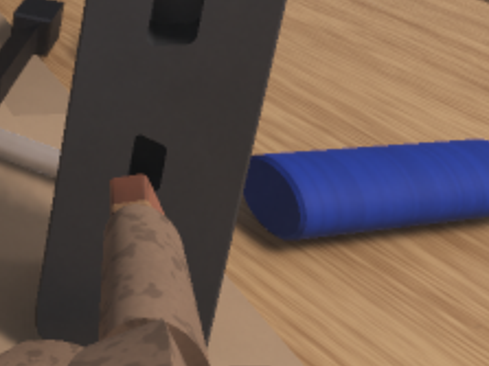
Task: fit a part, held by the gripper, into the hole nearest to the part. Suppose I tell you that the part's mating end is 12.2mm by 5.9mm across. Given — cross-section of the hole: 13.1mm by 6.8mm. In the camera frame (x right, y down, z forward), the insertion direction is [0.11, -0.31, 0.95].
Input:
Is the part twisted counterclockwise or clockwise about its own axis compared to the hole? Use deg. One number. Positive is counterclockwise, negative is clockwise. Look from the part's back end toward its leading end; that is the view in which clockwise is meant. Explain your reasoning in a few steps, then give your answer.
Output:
Across its leading end, its midline runs from [123, 208] to [155, 196]
Matched to the hole, that would run from [122, 200] to [156, 204]
So it's rolled about 32° counterclockwise
So: 32
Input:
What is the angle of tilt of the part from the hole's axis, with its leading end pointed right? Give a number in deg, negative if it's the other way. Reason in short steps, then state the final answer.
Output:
Leading end at [139, 202]
30 mm back along its center line: [149, 312]
If it were straight, that would be at [118, 304]
The difference has a component of 31.9 px right
At about 7.35 px/mm, that's 31.9 / 7.35 = 4.3 mm
Its back end leans asin(4.3 / 30) = 8° that way, so its leading end points left
So: -8
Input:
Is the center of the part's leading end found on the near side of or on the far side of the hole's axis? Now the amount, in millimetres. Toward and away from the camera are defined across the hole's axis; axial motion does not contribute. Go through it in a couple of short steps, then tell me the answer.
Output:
Leading end at [139, 202], hole at [146, 166]
Gap along the axis ≈ 36.5 mm
Pushed straight in, it lands at [157, 115]
Its miss has a component of 51.6 px to the near side
Scale that way ≈ 4.59 px/mm
Offset = 51.6 / 4.59 = 11.2 mm
So: Near side, 11.2 mm
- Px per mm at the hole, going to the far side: 4.5
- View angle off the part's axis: 30°
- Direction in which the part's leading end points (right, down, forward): [-0.03, -0.34, 0.94]
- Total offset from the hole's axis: 11.2 mm
